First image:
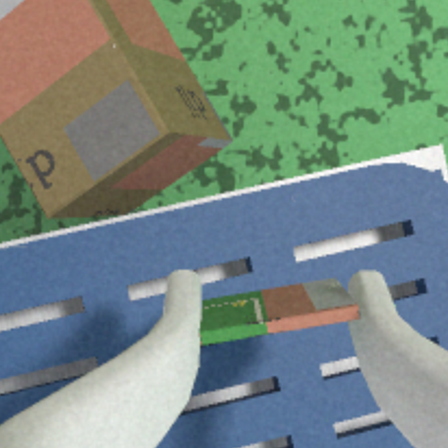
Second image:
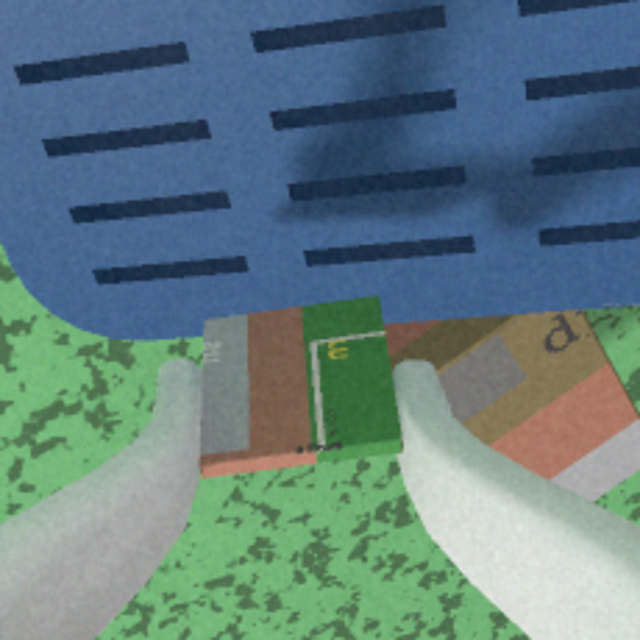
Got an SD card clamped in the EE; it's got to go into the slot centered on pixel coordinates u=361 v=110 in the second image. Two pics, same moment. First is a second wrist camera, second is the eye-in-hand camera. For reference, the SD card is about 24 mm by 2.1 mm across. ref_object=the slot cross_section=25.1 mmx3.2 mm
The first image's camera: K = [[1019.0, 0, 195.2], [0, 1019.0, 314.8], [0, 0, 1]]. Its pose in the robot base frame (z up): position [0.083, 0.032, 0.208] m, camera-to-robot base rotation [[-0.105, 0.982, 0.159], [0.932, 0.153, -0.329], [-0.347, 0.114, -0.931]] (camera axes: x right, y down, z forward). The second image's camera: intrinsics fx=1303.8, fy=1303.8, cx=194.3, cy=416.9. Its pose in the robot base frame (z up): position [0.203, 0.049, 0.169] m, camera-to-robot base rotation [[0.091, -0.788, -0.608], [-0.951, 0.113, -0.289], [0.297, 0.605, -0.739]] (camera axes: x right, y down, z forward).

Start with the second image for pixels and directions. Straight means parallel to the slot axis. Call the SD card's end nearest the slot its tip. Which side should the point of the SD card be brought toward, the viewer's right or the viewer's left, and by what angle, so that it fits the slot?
The viewer's right, 8°

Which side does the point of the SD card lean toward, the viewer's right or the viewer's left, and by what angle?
The viewer's left, 8°

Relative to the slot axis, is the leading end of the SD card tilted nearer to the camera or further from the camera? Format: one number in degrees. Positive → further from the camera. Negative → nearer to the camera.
10

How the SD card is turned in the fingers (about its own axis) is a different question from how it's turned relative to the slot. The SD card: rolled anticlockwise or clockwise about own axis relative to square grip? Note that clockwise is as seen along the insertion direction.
Anticlockwise

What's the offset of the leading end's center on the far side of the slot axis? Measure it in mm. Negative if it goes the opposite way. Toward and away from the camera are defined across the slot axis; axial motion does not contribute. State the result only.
21

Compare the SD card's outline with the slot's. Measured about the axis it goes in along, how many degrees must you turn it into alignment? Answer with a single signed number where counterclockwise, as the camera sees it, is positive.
+3 degrees

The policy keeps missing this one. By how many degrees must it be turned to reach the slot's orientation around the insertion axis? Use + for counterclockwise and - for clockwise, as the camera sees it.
3°
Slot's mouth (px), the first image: (218, 398)
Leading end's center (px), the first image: (269, 294)
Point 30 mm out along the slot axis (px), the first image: (244, 413)
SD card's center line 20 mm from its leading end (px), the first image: (275, 312)
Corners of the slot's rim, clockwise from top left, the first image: (155, 405), (277, 375), (280, 391), (158, 421)
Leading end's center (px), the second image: (291, 313)
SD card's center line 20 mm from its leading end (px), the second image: (297, 399)
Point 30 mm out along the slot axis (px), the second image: (339, 249)
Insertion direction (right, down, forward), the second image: [0.17, -0.71, 0.68]
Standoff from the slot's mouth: 19 mm
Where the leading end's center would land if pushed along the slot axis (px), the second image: (308, 226)
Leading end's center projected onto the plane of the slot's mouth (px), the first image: (250, 295)
